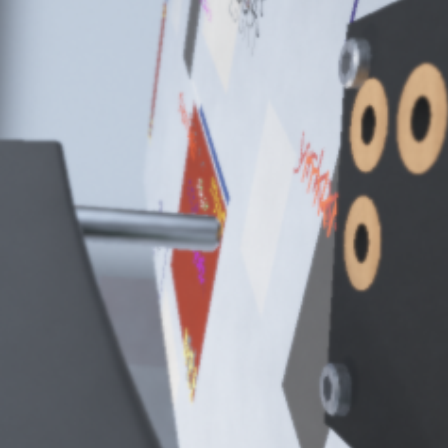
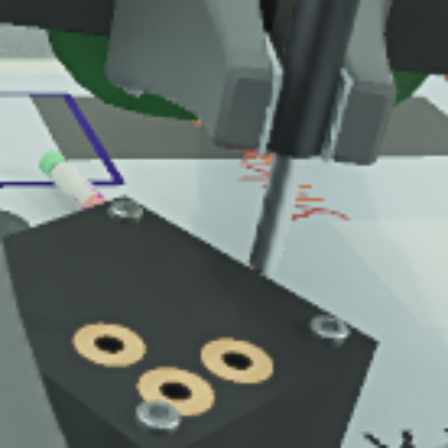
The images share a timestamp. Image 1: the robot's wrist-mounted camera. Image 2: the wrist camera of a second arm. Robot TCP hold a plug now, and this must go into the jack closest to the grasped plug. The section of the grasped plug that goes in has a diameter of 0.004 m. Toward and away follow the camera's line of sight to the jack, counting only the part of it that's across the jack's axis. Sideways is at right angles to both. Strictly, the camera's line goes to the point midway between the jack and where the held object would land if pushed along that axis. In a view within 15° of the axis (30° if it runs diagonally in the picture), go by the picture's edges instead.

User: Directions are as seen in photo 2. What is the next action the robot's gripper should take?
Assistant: It's lined up and straight, so push it straight in.
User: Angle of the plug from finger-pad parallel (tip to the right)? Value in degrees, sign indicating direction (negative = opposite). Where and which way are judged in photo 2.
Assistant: 2
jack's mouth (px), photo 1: (361, 243)
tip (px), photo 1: (218, 233)
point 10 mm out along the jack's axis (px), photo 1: (270, 237)
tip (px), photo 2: (262, 268)
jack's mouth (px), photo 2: (237, 360)
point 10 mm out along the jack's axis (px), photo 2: (252, 302)
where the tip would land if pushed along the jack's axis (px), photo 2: (237, 360)
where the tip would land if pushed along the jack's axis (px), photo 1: (361, 242)
